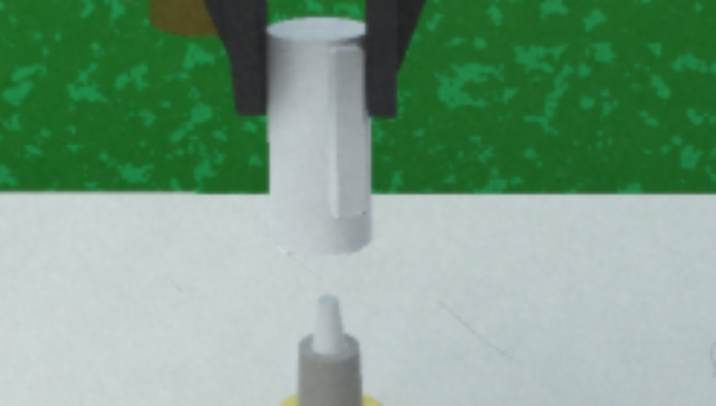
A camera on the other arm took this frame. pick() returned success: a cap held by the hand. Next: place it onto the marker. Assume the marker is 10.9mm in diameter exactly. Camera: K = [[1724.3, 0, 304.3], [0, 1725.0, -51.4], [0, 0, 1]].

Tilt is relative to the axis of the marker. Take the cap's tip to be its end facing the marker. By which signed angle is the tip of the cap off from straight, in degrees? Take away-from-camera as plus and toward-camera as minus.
-6°

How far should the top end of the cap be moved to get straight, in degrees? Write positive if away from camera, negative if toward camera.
-6°

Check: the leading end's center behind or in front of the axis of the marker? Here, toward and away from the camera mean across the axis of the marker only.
In front

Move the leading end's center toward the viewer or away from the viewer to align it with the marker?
Away

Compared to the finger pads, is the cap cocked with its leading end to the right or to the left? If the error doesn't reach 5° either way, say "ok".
ok

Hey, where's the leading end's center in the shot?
(321, 239)

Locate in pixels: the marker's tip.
(328, 299)

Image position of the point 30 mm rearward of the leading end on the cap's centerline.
(318, 49)

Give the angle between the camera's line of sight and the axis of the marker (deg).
62°

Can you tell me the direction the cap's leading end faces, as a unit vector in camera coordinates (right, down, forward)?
[0.02, 0.98, 0.18]

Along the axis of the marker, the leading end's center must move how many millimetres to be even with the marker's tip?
12 mm

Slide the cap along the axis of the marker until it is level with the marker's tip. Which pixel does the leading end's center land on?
(322, 310)

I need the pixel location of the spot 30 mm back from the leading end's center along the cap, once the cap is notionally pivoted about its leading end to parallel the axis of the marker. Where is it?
(318, 55)

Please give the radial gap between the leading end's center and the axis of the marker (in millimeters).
4 mm
